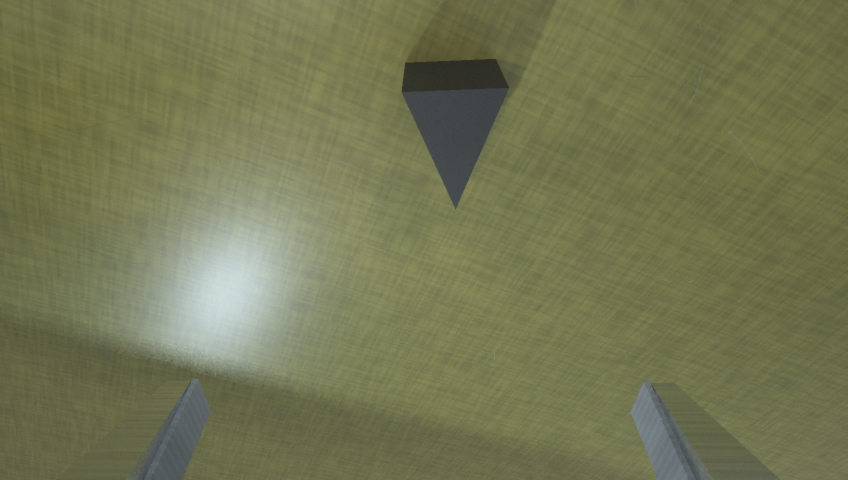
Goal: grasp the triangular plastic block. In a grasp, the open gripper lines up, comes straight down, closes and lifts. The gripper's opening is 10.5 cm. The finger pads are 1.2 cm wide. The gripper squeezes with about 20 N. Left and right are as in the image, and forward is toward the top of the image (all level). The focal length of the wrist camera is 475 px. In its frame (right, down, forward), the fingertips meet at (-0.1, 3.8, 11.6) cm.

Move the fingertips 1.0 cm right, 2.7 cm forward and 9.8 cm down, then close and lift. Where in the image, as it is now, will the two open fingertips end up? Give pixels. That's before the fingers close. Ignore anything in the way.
(310, 132) and (586, 133)

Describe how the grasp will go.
It's held firmly, and lifts cleanly.

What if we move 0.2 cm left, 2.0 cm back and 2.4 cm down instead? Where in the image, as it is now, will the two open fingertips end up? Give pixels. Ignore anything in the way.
(243, 369) and (584, 371)
